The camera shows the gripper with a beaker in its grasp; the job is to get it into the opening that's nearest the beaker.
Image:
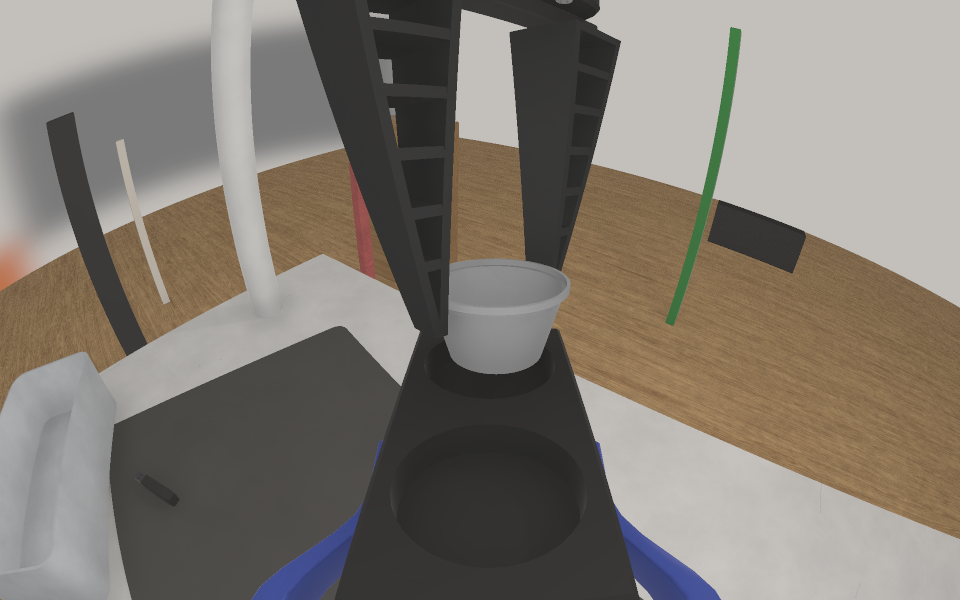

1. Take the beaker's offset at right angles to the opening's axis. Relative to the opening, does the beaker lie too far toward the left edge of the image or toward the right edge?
It lies too far toward the right edge.

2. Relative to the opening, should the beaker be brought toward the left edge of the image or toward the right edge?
It should be brought toward the left edge.

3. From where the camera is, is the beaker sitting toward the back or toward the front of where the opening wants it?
back

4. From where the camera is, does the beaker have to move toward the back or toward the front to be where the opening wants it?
front

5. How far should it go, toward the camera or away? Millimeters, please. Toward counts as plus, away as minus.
+2.8 mm
